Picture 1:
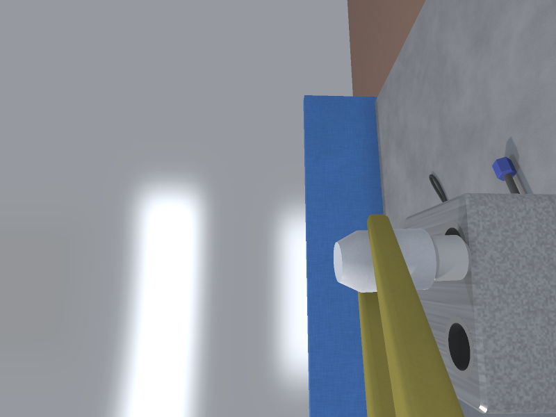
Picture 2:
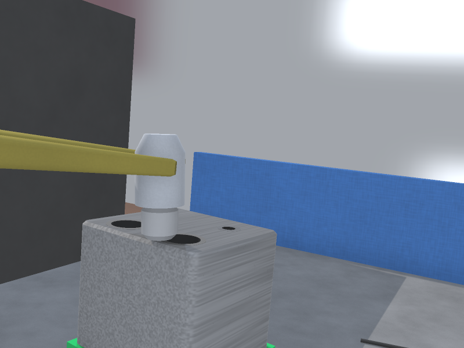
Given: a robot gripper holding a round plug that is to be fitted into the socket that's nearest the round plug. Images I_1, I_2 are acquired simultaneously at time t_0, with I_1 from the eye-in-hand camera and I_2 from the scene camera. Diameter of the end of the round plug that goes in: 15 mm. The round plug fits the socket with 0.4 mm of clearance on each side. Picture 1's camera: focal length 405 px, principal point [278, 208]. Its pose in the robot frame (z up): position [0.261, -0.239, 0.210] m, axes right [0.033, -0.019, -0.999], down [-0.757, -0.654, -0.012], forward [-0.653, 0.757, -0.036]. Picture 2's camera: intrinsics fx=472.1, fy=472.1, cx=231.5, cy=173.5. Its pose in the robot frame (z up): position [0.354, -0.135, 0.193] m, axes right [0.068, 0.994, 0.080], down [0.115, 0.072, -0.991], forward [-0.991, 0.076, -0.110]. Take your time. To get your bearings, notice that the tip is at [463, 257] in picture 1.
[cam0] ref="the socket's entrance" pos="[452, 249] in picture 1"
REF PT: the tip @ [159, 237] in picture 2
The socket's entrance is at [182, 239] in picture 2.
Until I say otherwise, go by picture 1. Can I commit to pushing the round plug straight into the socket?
No. Tilt the round plug's back end 3° toward the top of the picture, pivoting on its tip. Shift the round plug 0.26 cm toward the top of the picture and 1.06 cm away from the viewer. Then guide it straight in.
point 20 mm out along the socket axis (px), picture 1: [397, 248]
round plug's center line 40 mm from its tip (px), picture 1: [345, 261]
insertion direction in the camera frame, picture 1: [1.00, 0.01, 0.04]
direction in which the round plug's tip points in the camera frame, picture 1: [1.00, -0.03, 0.07]
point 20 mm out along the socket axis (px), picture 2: [185, 192]
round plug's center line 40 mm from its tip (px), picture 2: [160, 140]
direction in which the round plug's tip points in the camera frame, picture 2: [-0.02, 0.99, 0.11]
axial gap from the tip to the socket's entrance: 0.15 cm
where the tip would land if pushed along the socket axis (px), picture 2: [159, 241]
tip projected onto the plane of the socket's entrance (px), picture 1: [467, 257]

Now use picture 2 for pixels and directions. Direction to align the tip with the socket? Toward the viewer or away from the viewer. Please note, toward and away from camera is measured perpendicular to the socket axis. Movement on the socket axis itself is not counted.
away

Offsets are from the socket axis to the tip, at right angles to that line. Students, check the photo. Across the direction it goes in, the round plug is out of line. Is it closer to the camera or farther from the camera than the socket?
Closer

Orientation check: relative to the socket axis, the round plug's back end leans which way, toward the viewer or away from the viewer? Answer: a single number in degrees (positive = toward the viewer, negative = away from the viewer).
-1
